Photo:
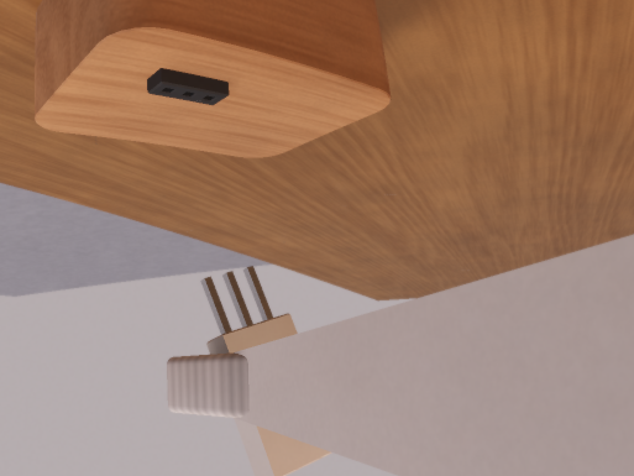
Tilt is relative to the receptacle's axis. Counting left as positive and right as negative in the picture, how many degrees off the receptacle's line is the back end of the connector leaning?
-19°
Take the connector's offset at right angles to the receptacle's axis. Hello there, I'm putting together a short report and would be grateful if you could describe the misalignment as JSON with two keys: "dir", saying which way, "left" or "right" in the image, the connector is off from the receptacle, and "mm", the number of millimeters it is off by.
{"dir": "right", "mm": 5.8}
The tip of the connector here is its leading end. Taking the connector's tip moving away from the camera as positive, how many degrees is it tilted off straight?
2°
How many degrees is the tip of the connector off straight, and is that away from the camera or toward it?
2°, away from the camera
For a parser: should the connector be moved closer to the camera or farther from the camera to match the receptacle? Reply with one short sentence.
It should be moved farther from the camera.
